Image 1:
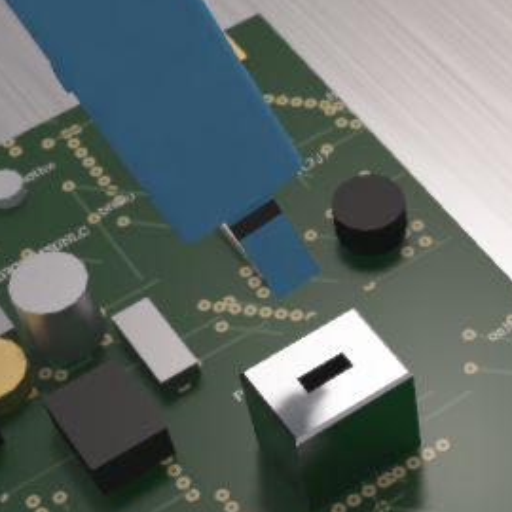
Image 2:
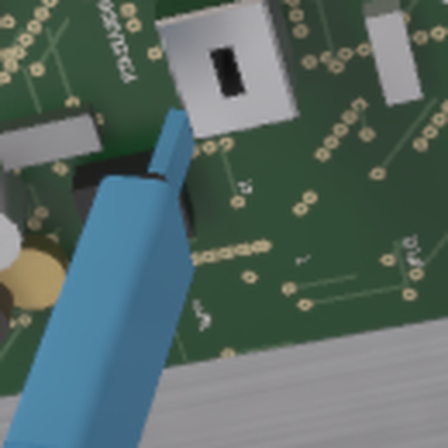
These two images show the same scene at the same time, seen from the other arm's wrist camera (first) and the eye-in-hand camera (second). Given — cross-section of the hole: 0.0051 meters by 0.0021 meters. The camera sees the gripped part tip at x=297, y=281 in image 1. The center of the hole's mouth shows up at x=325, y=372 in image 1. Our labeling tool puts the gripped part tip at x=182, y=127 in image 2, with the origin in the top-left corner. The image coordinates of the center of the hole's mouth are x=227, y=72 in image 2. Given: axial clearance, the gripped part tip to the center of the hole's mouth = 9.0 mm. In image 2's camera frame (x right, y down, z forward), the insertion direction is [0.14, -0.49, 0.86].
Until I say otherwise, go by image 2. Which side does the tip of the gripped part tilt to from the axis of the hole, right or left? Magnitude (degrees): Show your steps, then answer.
Tip at x=182, y=127
30 mm back along its center line: x=82, y=417
If it were straight, that would be at x=177, y=347
The difference has a component of 97.5 px left
At about 13.91 px/mm, that's 97.5 / 13.91 = 7.0 mm
Its tail end leans asin(7.0 / 30) = 13° that way, so its tip points right
Final answer: right, 13°

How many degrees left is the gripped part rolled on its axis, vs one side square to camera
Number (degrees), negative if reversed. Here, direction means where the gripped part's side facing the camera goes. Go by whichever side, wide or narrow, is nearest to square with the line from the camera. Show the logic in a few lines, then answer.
Across its tip, its midline runs from x=174, y=126 to x=191, y=127
Square to the camera, that would run from x=174, y=124 to x=191, y=129
So it's rolled about 22° left
Final answer: 22

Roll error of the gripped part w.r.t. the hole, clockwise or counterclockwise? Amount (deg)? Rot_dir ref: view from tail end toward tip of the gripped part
clockwise, 8°

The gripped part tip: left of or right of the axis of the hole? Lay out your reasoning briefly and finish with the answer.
Tip at x=182, y=127, hole at x=227, y=72
Gap along the axis ≈ 9.0 mm
Pushed straight in, it lands at x=184, y=75
Its miss has a component of 43.5 px left
Scale that way ≈ 11.34 px/mm
Offset = 43.5 / 11.34 = 3.8 mm
Final answer: left

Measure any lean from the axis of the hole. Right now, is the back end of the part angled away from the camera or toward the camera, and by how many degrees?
Away from the camera, 17 degrees

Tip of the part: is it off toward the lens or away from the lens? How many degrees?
Toward the lens, 17°
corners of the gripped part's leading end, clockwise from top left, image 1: x=273, y=291, x=315, y=263, x=321, y=271, x=278, y=299
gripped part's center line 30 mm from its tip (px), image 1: x=113, y=10
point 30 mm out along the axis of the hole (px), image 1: x=280, y=142
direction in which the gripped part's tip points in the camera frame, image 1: [0.37, 0.57, 0.73]
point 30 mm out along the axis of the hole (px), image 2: x=231, y=270
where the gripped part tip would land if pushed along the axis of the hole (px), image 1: x=309, y=342

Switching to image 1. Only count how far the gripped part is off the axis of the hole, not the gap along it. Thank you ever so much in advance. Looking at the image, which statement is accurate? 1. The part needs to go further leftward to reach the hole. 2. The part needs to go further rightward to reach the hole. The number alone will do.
2

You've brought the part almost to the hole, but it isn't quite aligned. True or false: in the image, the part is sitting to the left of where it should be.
True
